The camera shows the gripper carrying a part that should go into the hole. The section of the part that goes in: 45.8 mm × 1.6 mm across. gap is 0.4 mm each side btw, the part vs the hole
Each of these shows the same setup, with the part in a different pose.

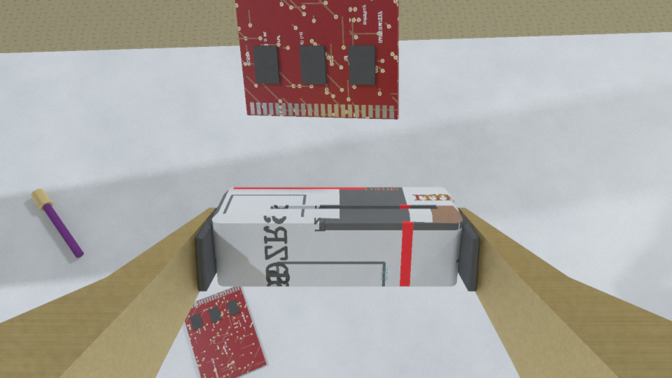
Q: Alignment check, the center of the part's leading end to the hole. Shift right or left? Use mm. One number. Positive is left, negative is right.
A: -9.5
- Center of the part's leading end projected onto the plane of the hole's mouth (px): (321, 185)
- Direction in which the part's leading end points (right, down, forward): [0.04, 0.93, 0.37]

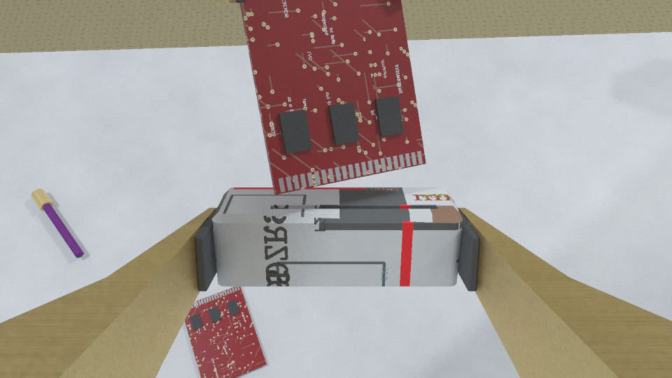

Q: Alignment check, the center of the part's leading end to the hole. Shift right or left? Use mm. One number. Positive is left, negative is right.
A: 0.0
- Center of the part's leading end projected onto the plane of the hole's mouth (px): (353, 206)
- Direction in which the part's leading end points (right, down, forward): [0.17, 0.98, 0.10]

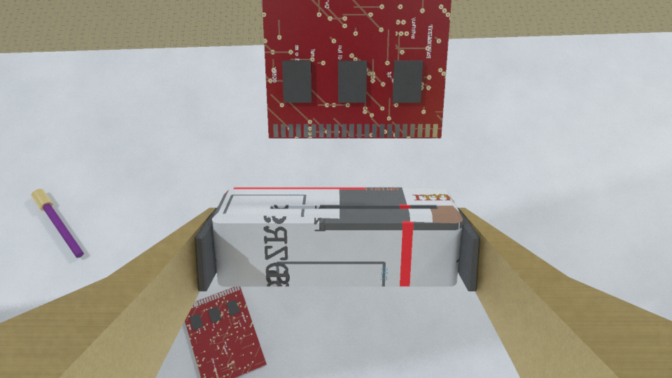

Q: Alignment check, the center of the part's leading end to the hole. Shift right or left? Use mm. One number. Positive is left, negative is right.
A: 0.0
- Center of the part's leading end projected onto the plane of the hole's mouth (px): (353, 206)
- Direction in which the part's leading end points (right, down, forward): [0.00, 0.93, 0.38]

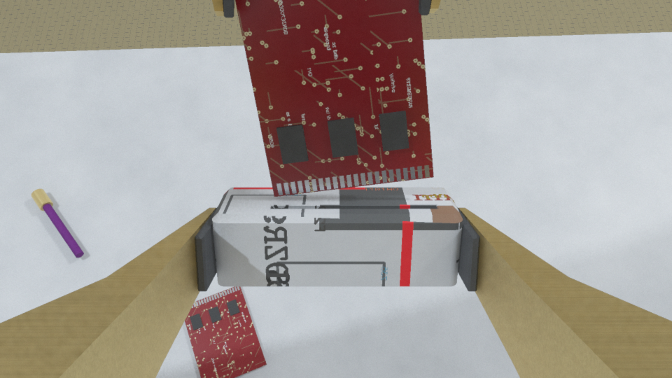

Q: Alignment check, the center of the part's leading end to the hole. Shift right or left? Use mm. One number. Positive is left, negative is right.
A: -0.3
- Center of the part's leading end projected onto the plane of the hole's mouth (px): (353, 199)
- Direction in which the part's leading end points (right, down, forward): [0.14, 0.91, 0.38]

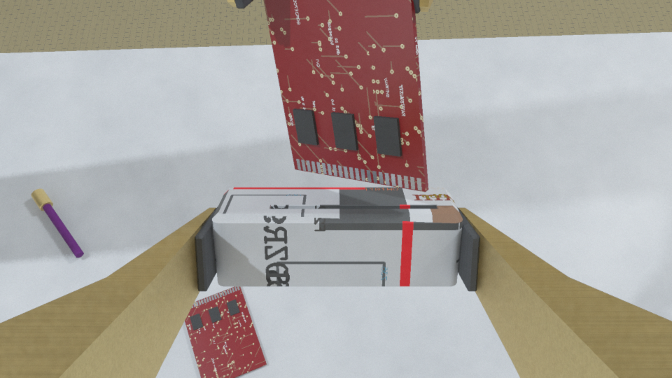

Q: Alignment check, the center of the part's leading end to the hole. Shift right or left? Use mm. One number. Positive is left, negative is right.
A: 0.7
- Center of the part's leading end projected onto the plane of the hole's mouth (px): (356, 195)
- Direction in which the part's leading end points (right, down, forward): [0.14, 0.90, 0.42]

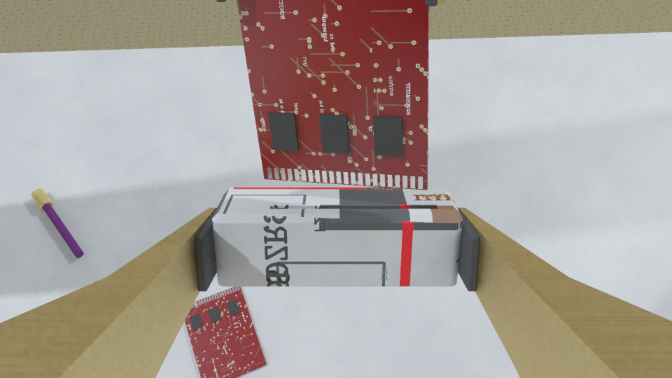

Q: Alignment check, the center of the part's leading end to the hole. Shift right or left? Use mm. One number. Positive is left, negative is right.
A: -3.0
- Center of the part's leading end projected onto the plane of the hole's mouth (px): (343, 208)
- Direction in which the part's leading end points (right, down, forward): [0.07, 0.87, 0.49]

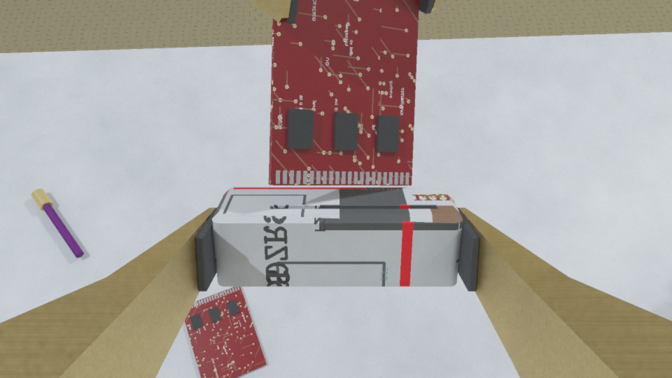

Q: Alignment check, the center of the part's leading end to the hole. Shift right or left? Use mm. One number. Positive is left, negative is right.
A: -2.7
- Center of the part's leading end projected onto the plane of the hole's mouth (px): (344, 199)
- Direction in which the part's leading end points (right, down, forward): [-0.03, 1.00, 0.06]

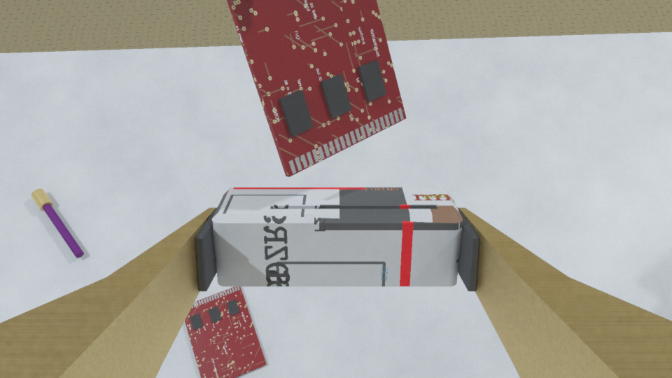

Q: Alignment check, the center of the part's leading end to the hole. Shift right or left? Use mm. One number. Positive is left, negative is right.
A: -1.2
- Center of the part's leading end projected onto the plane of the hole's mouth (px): (350, 190)
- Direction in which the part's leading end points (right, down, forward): [0.28, 0.91, 0.31]
